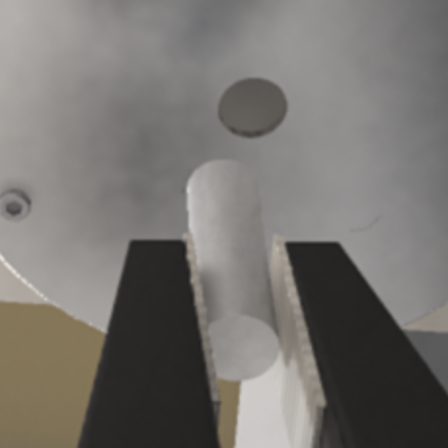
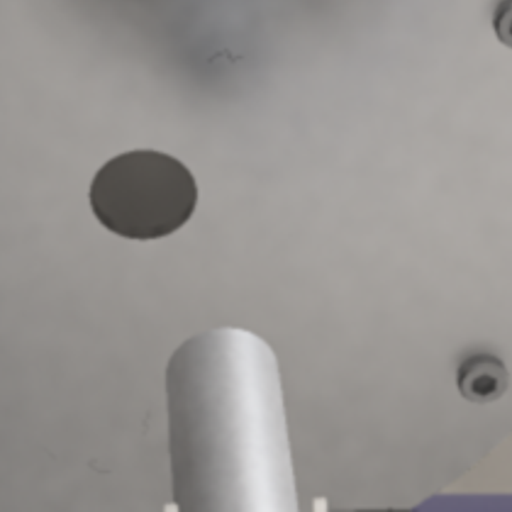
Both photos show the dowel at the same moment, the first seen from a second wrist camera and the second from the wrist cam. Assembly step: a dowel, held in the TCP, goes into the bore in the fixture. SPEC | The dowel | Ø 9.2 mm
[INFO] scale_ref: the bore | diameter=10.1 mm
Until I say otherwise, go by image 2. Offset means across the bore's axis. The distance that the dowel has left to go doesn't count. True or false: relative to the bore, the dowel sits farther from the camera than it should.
True
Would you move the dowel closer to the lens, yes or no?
Yes
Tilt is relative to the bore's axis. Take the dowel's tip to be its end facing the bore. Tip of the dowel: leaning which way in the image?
Left
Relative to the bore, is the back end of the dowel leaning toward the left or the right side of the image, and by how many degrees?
Toward the right side, 2 degrees
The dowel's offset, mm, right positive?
6.6 mm
